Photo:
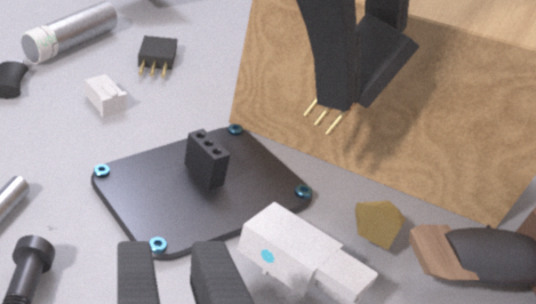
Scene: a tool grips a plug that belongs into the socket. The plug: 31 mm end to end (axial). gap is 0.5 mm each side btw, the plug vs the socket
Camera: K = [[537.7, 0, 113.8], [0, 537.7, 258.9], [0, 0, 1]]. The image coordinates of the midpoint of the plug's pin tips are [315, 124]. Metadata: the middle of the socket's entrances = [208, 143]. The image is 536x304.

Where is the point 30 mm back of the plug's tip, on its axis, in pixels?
[391, 30]

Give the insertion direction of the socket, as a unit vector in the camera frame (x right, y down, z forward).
[-0.01, 0.66, 0.75]

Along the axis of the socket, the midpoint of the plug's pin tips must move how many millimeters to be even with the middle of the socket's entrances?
19.2 mm

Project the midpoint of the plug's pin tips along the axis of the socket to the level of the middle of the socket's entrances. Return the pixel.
[298, 175]

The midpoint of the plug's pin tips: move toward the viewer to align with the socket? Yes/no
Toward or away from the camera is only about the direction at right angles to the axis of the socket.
No

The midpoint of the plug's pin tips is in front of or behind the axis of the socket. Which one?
In front

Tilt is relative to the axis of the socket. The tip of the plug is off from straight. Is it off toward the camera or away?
toward

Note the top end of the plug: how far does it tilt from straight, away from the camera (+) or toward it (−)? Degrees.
23°

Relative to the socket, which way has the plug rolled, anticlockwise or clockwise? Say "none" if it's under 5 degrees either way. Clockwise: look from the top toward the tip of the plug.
none

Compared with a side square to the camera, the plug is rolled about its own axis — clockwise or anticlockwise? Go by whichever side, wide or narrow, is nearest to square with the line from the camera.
Clockwise
